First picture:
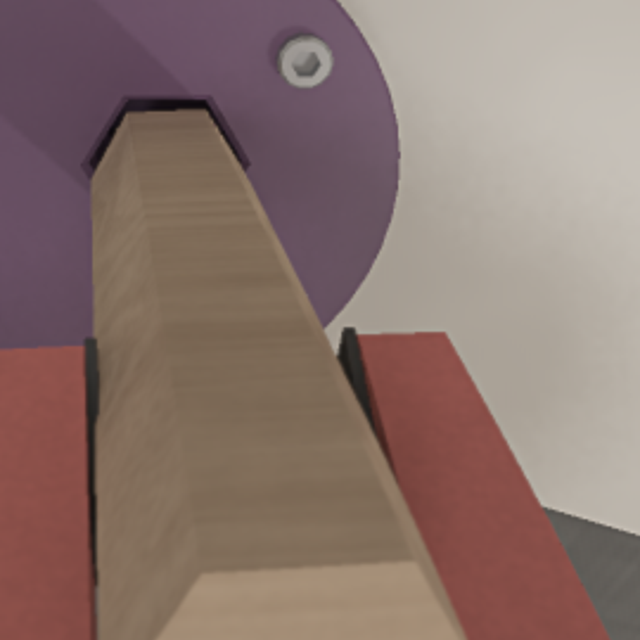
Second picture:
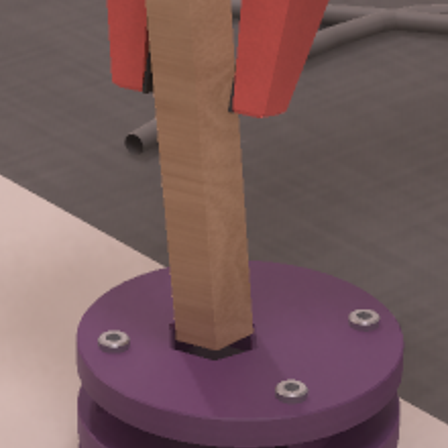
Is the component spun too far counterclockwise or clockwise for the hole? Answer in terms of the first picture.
Counterclockwise
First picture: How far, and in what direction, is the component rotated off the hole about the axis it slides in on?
1.9 degrees counterclockwise
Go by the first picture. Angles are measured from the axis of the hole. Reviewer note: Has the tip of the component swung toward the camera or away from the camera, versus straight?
The tip has swung 11.2° away from the camera.
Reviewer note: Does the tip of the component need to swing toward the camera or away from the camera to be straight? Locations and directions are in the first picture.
The tip needs to swing 11.2° toward the camera.
